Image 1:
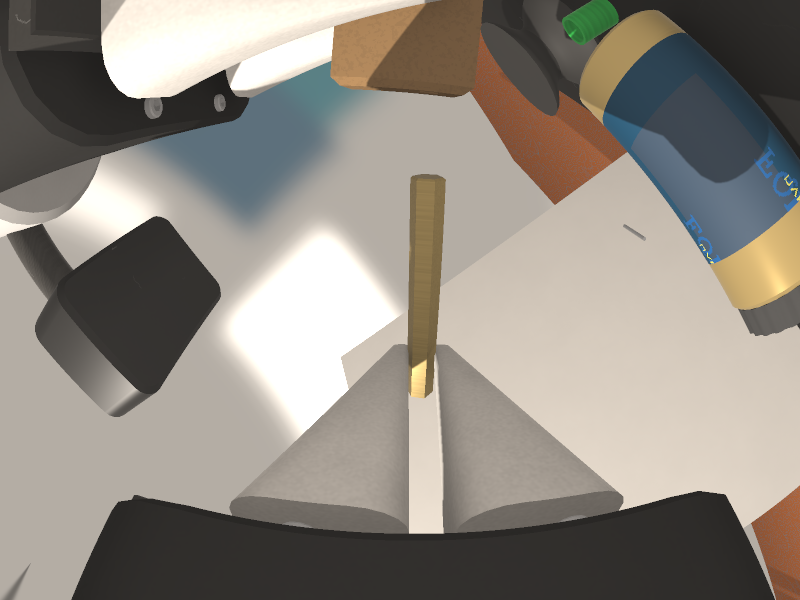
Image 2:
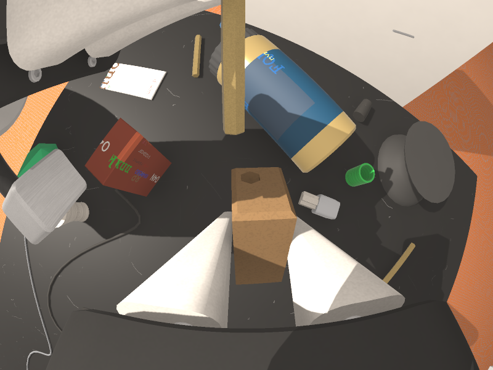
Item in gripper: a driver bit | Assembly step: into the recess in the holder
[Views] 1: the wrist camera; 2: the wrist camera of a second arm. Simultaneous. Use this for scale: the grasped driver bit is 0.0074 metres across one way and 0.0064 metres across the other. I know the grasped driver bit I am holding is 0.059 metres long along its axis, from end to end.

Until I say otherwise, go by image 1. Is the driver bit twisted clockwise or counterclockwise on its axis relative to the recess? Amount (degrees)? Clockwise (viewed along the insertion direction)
10.9 degrees counterclockwise

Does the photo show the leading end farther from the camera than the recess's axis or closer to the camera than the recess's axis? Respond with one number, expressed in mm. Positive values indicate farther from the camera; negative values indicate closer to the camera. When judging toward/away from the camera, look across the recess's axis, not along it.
-6

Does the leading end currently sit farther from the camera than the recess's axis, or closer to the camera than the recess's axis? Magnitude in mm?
6 mm closer

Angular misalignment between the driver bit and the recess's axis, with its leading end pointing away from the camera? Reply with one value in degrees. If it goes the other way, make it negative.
-0.5

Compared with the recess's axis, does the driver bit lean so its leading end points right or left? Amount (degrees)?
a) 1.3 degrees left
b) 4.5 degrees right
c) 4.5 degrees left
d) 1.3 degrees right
c

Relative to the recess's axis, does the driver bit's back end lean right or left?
Right
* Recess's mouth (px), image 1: (429, 92)
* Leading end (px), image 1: (428, 176)
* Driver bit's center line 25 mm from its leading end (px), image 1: (424, 283)
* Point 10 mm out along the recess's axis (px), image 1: (425, 137)
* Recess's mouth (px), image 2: (250, 177)
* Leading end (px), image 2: (233, 131)
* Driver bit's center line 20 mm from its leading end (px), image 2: (233, 70)
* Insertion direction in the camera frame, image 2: [-0.01, 0.81, 0.59]
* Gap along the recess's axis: 18 mm
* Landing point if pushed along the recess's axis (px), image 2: (234, 176)
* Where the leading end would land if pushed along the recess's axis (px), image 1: (437, 91)

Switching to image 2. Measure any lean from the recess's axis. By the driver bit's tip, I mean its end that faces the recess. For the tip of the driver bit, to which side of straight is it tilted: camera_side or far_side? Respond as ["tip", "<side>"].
["tip", "camera_side"]

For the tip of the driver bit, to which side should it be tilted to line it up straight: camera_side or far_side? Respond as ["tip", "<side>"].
["tip", "far_side"]

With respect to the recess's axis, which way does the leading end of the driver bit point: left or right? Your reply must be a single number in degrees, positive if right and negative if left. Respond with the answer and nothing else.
0.0
